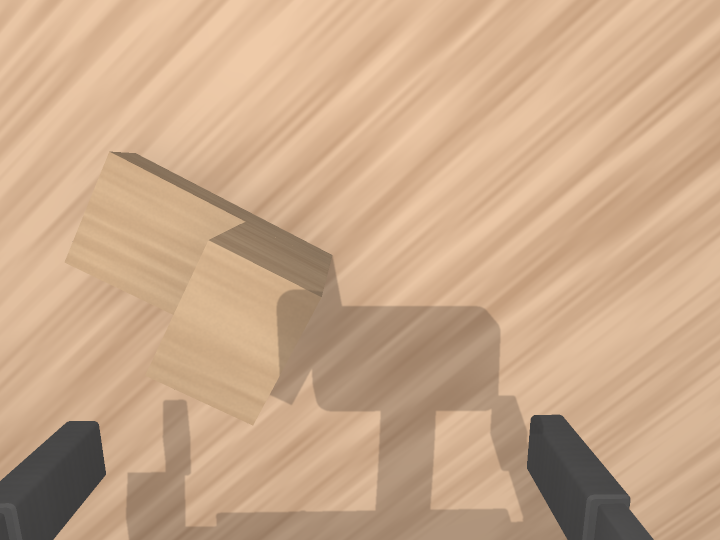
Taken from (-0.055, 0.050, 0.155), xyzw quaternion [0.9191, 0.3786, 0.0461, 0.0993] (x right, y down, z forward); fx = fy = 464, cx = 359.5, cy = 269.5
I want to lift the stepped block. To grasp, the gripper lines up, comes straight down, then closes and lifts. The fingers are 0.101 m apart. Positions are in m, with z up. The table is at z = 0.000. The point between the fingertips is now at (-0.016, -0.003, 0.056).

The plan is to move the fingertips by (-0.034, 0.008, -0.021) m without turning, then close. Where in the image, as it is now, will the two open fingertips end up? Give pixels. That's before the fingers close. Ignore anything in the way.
(61, 304) and (440, 299)

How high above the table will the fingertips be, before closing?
0.036 m

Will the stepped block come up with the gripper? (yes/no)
yes

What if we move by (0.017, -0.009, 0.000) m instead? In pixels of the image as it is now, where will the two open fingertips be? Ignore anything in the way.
(135, 514) and (544, 508)

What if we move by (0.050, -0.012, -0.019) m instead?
(247, 539) and (583, 534)

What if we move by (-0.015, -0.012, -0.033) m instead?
(96, 378) and (426, 374)

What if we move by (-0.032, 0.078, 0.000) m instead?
(219, 101) and (718, 97)

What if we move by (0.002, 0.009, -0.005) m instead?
(141, 417) and (551, 412)

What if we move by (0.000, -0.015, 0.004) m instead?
(54, 499) and (486, 492)
